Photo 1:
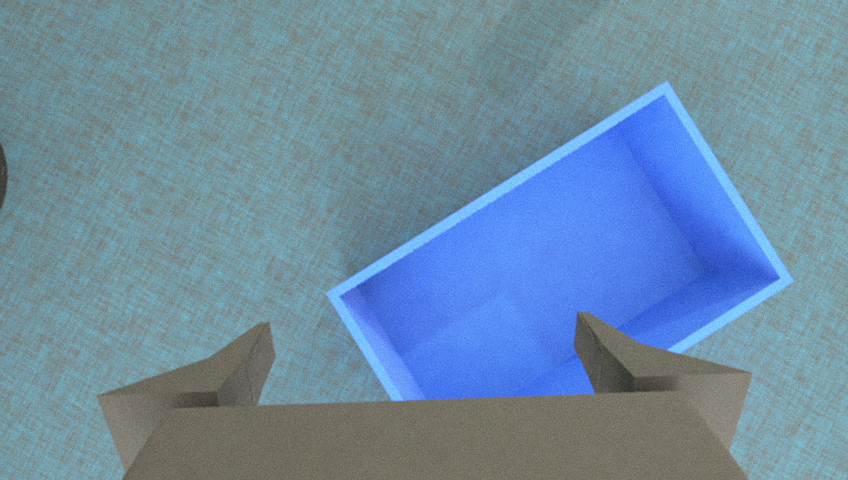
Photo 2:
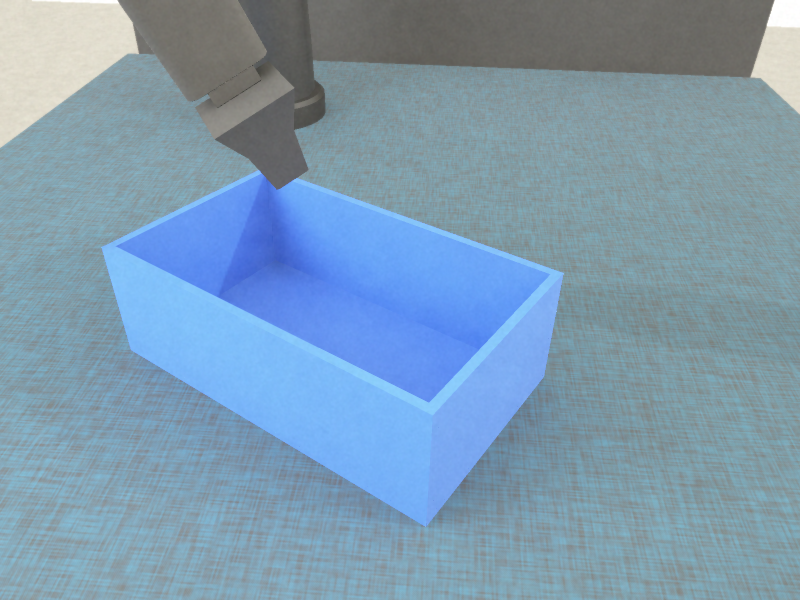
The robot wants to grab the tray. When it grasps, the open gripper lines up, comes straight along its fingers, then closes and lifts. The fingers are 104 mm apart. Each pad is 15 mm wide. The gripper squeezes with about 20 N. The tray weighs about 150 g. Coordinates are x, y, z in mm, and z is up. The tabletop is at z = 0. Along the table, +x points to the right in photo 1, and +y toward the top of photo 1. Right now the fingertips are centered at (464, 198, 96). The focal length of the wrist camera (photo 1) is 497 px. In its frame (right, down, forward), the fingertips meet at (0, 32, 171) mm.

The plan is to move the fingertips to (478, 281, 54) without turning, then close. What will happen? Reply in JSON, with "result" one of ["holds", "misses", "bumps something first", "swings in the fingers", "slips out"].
{"result": "bumps something first"}

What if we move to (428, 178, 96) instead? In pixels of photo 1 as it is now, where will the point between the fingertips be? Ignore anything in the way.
(320, 392)

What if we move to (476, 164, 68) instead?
(454, 407)
